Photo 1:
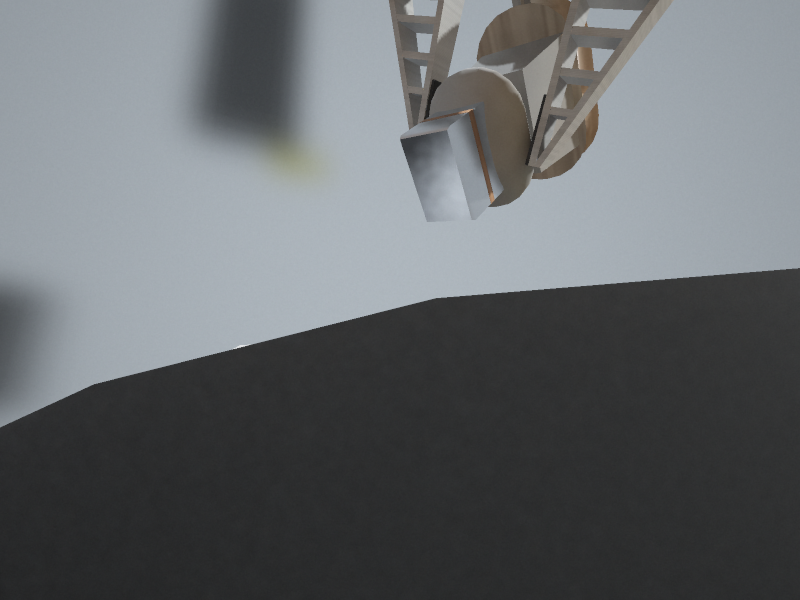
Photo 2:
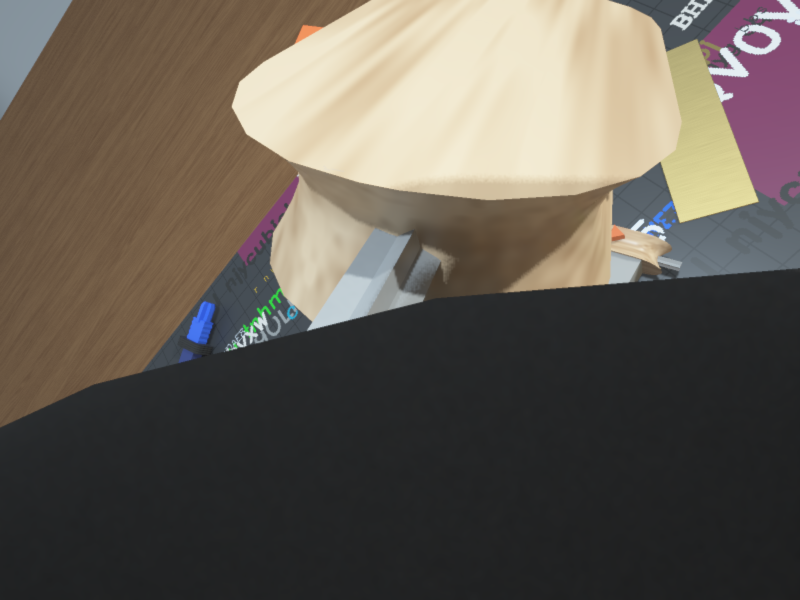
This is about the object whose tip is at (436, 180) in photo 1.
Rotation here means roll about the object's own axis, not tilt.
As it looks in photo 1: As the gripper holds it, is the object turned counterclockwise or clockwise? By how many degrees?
counterclockwise, 19°
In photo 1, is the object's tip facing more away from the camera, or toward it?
toward
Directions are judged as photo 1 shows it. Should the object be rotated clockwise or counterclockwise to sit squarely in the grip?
clockwise
